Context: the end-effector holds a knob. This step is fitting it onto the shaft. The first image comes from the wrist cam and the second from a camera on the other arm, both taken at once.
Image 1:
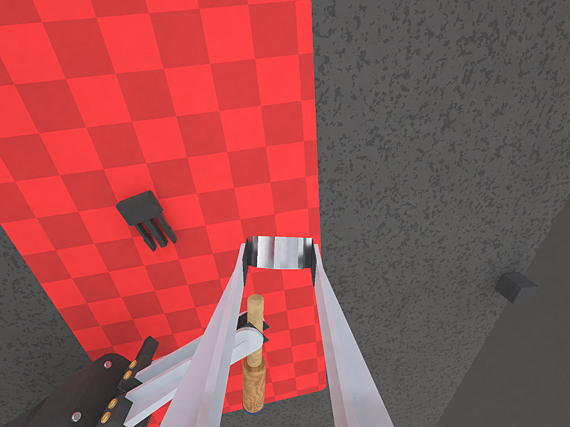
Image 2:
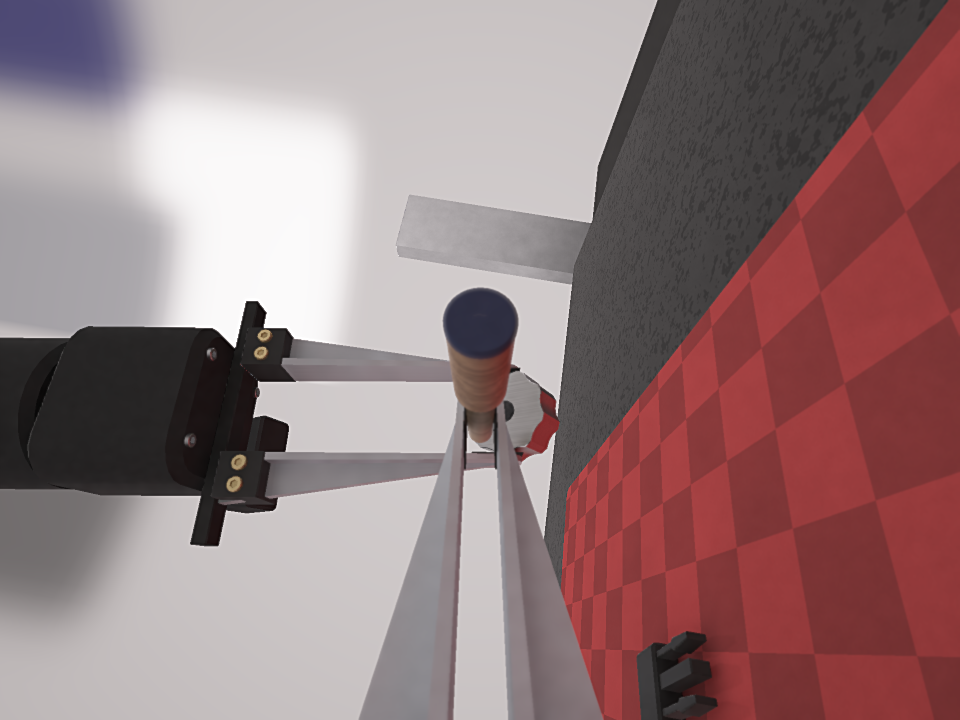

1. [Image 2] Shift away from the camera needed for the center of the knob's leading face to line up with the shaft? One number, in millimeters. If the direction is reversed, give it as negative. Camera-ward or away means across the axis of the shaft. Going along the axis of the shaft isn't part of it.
-12.9
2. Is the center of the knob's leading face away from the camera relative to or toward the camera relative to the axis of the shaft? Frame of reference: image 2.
away
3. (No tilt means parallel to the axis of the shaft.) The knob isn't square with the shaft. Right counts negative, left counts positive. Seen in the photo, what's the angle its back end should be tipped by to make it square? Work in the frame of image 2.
30°
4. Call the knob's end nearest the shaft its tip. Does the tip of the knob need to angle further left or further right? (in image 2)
Further right
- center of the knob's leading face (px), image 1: [279, 265]
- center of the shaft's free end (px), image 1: [255, 297]
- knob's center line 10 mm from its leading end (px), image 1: [280, 247]
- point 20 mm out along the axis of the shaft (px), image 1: [256, 266]
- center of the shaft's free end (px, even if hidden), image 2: [480, 432]
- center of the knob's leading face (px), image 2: [504, 411]
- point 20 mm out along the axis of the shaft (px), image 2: [480, 443]
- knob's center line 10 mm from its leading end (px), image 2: [515, 417]
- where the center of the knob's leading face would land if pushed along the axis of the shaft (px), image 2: [505, 401]
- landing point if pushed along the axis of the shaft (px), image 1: [278, 286]
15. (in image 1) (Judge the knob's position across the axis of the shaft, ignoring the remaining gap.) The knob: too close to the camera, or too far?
Too far
